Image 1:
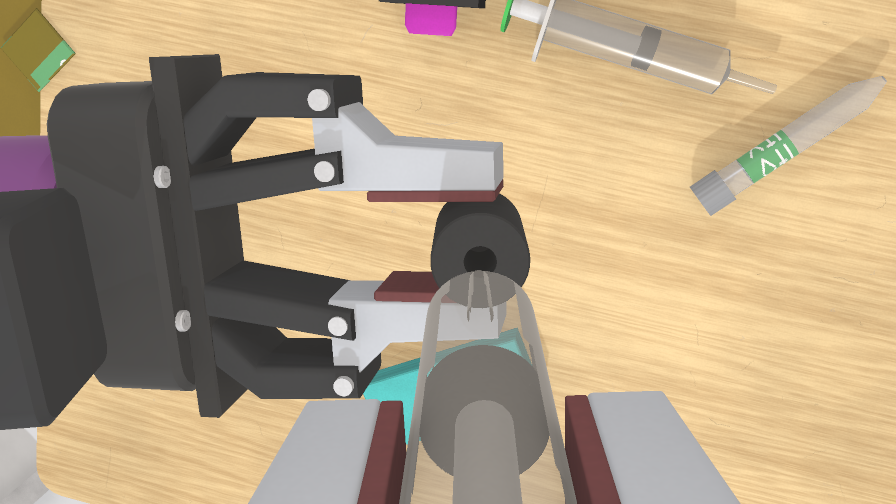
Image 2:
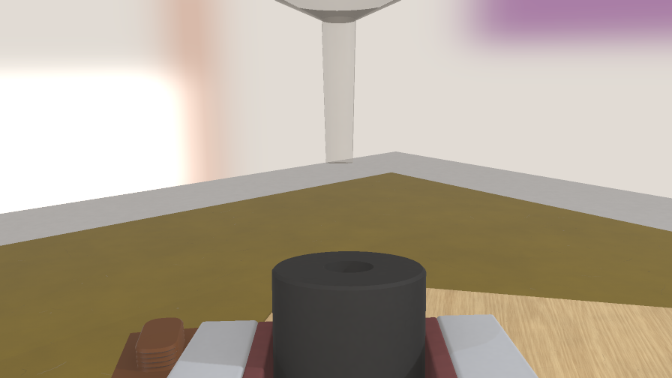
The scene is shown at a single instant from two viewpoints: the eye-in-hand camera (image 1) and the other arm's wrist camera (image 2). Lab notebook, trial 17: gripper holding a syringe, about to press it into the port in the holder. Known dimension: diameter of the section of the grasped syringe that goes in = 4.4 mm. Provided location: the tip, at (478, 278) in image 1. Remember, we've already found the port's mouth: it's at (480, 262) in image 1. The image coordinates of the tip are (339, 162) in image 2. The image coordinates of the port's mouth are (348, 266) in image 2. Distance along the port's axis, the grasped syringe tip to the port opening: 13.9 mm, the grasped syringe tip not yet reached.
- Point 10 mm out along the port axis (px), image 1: (480, 277)
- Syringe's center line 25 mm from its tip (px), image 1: (480, 331)
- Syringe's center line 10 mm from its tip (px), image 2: (339, 85)
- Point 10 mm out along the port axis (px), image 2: (348, 192)
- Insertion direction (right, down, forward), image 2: [0.01, 1.00, 0.10]
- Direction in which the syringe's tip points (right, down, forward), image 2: [0.01, 1.00, 0.10]
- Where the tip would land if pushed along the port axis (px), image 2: (339, 267)
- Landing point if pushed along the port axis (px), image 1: (478, 256)

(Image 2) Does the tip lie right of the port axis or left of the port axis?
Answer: Left

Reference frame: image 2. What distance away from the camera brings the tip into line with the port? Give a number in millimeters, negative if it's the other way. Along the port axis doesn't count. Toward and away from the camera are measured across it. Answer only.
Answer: 0.4
